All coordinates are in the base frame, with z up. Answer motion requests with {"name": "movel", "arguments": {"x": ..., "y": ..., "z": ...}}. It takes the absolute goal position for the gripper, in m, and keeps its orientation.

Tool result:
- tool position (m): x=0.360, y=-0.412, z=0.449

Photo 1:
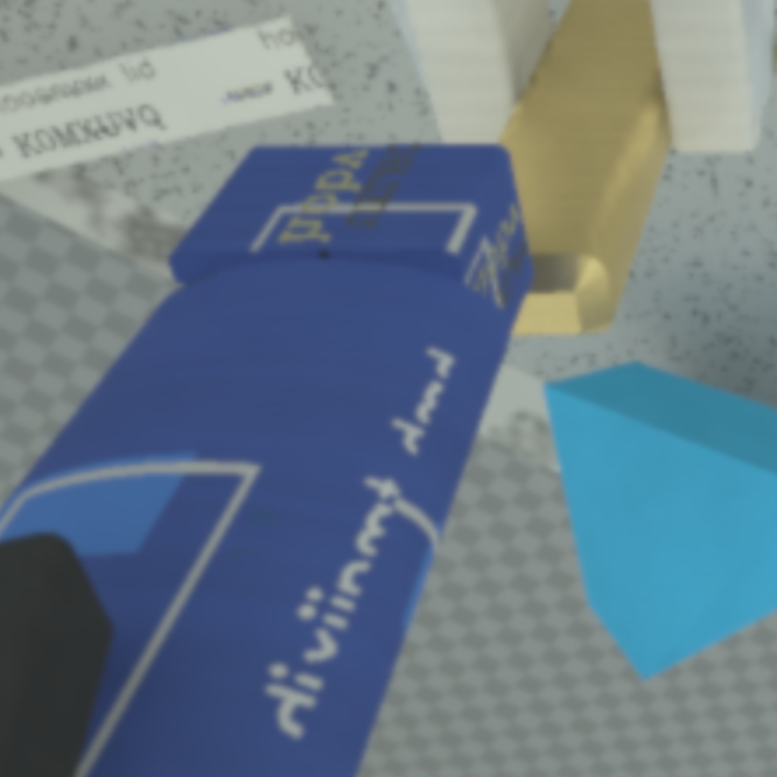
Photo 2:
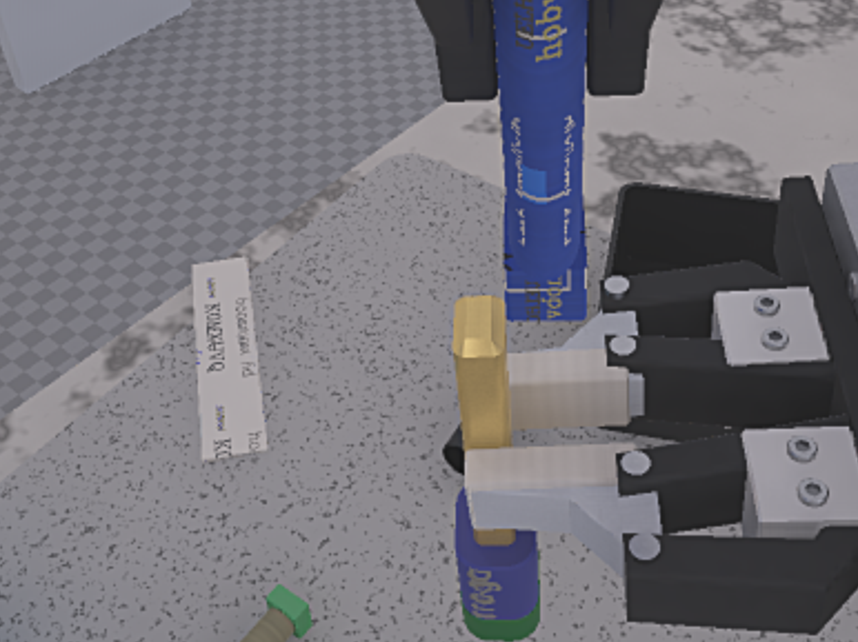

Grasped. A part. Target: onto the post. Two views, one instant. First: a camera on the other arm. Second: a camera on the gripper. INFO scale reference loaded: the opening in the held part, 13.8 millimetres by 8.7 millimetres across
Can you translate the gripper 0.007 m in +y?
{"name": "movel", "arguments": {"x": 0.360, "y": -0.405, "z": 0.449}}
